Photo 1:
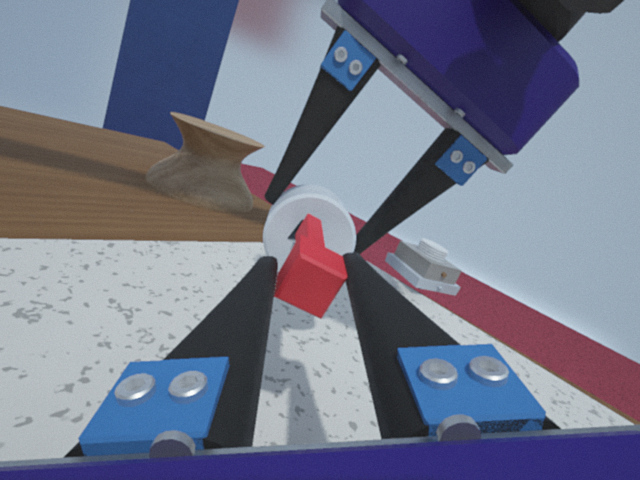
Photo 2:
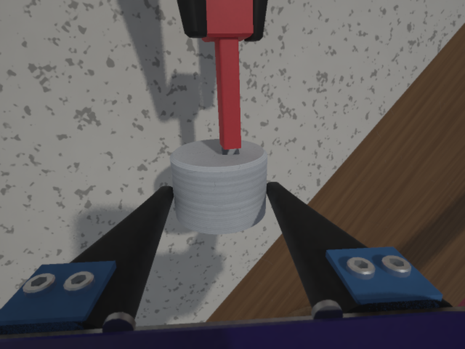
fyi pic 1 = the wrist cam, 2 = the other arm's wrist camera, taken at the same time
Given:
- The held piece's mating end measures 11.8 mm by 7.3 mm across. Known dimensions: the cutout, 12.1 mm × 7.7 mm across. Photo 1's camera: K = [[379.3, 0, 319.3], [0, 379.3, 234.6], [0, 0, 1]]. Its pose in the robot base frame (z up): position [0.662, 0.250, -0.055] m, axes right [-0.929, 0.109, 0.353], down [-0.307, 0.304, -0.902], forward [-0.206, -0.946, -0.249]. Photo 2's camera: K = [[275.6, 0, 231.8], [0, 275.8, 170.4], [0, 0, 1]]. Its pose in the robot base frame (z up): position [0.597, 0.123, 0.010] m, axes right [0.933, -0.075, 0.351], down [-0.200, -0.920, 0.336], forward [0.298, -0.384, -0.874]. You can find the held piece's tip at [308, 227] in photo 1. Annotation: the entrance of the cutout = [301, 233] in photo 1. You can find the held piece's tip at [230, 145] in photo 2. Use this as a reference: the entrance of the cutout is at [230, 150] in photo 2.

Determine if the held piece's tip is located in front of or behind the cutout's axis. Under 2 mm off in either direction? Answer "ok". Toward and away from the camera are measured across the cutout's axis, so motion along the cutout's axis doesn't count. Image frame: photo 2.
In front
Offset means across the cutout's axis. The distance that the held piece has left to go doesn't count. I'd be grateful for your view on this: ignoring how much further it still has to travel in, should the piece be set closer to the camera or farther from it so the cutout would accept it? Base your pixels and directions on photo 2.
farther
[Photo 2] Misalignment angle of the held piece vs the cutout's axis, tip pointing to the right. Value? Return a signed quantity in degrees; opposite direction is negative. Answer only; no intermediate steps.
1
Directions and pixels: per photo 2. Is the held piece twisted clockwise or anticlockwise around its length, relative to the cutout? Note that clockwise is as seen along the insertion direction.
Anticlockwise
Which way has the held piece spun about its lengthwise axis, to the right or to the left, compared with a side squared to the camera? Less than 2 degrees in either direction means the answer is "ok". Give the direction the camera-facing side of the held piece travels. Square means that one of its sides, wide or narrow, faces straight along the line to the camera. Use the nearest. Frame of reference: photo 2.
Right
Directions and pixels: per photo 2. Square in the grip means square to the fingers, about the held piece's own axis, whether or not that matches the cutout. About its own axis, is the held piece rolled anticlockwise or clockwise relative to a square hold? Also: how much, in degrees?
Clockwise, 31 degrees
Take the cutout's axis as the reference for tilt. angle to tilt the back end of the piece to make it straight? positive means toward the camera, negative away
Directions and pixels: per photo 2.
+3°
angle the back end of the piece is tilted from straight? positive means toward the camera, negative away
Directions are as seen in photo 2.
-3°
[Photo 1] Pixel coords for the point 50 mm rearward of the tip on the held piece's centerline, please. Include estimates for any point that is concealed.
[310, 275]
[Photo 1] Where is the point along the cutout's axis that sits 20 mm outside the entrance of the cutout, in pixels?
[301, 247]
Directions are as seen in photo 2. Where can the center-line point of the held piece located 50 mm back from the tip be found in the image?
[224, 12]
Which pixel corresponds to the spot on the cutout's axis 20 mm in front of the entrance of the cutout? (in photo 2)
[229, 104]
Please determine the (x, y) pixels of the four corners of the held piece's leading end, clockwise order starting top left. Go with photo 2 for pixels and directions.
[219, 143], [235, 141], [241, 148], [224, 149]
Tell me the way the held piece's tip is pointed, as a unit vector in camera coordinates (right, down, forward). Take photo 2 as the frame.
[0.04, 0.94, 0.33]
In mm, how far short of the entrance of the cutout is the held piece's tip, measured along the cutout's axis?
3.7 mm
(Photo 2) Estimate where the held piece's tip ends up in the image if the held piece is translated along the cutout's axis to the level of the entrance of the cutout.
[230, 154]
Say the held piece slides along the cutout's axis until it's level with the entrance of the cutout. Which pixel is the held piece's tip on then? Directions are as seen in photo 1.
[308, 225]
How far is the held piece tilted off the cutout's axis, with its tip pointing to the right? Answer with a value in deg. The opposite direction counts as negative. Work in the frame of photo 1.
1
